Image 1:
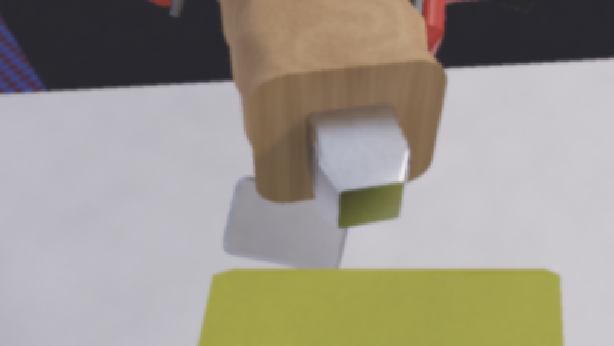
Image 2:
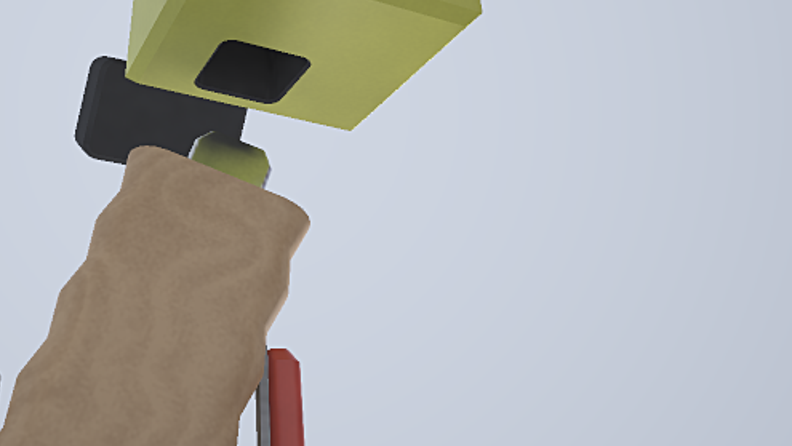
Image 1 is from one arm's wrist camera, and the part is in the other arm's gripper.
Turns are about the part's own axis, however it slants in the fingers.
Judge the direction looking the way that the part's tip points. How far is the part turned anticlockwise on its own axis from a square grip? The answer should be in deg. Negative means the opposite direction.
-12.0
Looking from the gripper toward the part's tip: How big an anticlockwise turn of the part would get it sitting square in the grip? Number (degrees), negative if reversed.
12.0
